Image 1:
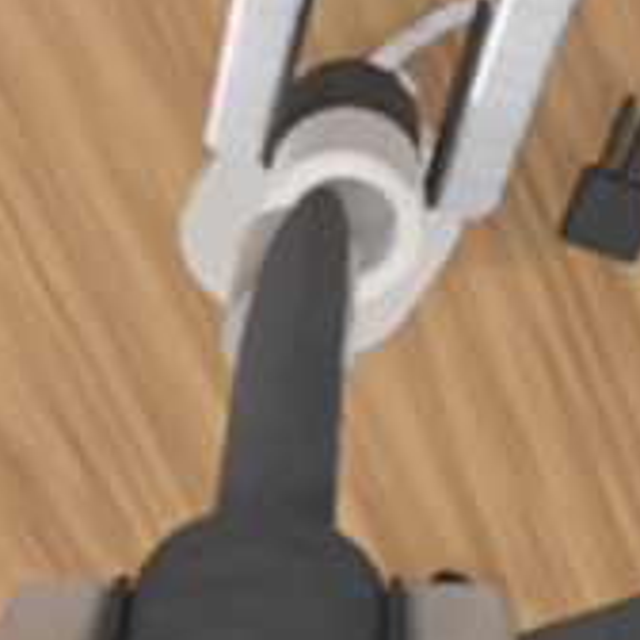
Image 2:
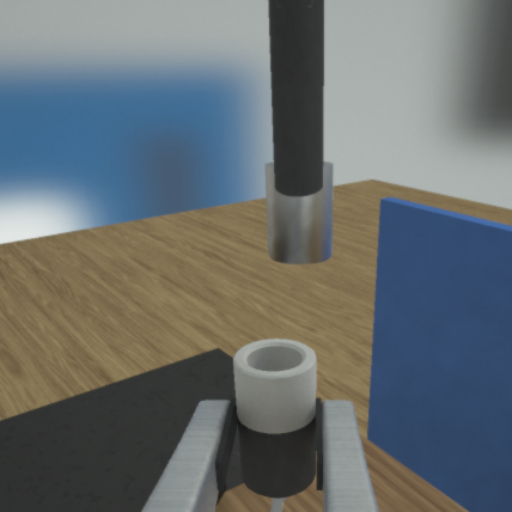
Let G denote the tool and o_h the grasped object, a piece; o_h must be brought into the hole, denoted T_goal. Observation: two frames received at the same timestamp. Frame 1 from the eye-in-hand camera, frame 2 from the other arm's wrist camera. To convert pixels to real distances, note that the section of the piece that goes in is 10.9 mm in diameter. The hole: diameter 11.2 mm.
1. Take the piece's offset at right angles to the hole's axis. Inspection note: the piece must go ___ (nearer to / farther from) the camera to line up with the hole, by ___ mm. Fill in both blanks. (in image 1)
Farther from, 6.9 mm

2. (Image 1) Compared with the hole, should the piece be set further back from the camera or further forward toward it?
Further back

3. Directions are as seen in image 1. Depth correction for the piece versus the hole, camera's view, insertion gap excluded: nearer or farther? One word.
farther

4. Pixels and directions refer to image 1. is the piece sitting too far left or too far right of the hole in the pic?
too far left

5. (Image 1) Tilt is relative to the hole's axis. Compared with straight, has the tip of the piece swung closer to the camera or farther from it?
closer

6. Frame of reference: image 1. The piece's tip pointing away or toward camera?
toward

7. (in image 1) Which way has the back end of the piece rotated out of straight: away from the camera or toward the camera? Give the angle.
Away from the camera, 3°
